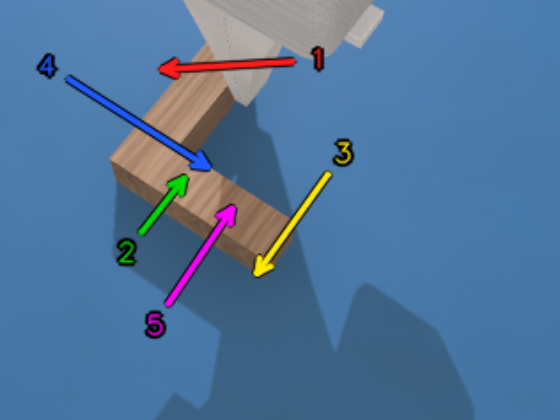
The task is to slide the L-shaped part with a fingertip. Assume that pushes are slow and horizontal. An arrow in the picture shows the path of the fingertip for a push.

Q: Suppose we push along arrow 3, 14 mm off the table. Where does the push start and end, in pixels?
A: From (328, 174) to (257, 273)

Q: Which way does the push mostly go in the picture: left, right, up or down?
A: down

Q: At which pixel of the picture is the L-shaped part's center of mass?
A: (200, 157)

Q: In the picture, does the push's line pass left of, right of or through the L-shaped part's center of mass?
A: Right of it

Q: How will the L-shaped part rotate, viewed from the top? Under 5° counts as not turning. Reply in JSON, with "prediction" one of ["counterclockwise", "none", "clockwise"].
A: {"prediction": "clockwise"}
